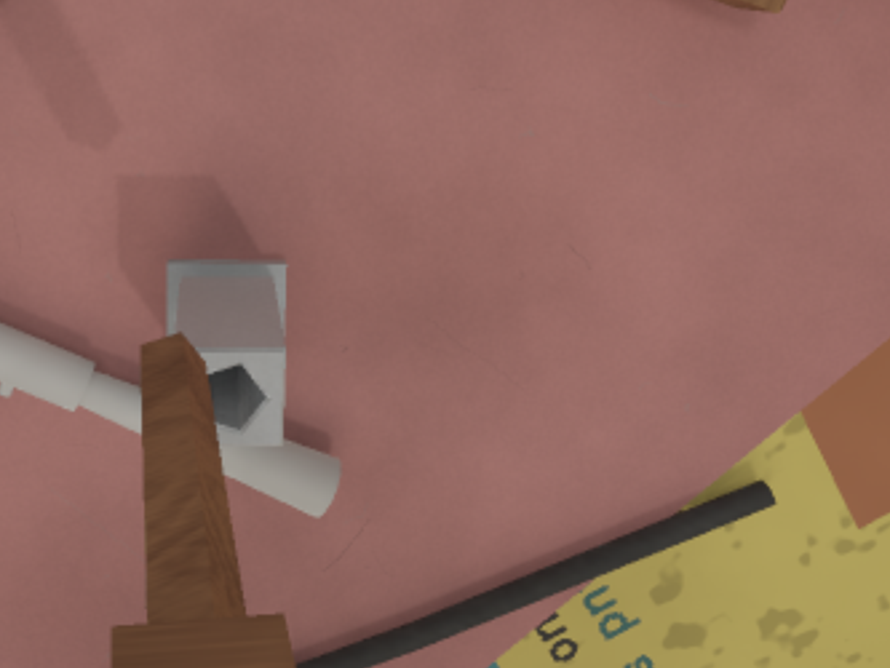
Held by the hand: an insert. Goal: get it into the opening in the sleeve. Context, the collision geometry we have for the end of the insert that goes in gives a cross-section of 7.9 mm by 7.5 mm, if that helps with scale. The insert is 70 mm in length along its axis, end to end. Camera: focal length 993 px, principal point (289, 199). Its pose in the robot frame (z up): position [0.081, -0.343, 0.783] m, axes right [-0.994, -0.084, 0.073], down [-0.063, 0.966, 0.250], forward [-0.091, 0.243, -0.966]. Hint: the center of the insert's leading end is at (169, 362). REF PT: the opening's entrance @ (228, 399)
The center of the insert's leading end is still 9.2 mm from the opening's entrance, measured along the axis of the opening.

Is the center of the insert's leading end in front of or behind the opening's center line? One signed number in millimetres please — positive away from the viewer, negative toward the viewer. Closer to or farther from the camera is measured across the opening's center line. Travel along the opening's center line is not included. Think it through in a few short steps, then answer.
Tip at (169, 362), opening at (228, 399)
Gap along the axis ≈ 9.2 mm
Pushed straight in, it lands at (173, 332)
Its miss has a component of 65.7 px toward the viewer
Scale that way ≈ 7.33 px/mm
Offset = 65.7 / 7.33 = 9.0 mm
Answer: -9.0
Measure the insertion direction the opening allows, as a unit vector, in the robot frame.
[0.00, 0.00, -1.00]
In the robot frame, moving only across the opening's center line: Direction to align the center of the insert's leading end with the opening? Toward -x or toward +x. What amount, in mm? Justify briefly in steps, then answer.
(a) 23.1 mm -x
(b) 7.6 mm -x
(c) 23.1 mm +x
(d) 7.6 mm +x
Move to the right ≈ 7.3 mm, along [-1.00, -0.03, 0.00]
Move away from the viewer ≈ 9.0 mm, along [-0.03, 1.00, 0.00]
x: 7.3 × -1.0 + 9.0 × -0.03 = -7.6 mm
Answer: b
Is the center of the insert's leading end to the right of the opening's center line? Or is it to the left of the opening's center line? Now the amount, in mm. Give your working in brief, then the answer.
Tip at (169, 362), opening at (228, 399)
Gap along the axis ≈ 9.2 mm
Pushed straight in, it lands at (173, 332)
Its miss has a component of 57.9 px to the left
Scale that way ≈ 7.94 px/mm
Offset = 57.9 / 7.94 = 7.3 mm
Answer: left, 7.3 mm
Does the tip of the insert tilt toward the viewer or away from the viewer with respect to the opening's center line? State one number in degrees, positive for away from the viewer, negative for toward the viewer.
-3
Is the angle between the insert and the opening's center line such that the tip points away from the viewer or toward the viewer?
toward
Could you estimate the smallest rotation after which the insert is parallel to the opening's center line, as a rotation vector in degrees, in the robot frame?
[3, 5, 0]
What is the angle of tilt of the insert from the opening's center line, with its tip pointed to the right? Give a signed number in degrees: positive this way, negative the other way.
-5
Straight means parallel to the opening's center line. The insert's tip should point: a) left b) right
b
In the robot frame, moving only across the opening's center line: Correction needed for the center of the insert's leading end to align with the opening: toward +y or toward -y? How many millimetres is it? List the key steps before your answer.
Move to the right ≈ 7.3 mm, along [-1.00, -0.03, 0.00]
Move away from the viewer ≈ 9.0 mm, along [-0.03, 1.00, 0.00]
y: 7.3 × -0.03 + 9.0 × 1.0 = 8.8 mm
Answer: +y, 8.8 mm
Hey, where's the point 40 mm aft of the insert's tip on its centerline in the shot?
(190, 596)
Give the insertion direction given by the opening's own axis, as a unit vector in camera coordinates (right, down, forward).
[-0.07, -0.25, 0.97]
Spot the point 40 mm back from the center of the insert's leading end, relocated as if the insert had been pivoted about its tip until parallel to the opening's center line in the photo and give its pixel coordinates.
(147, 574)
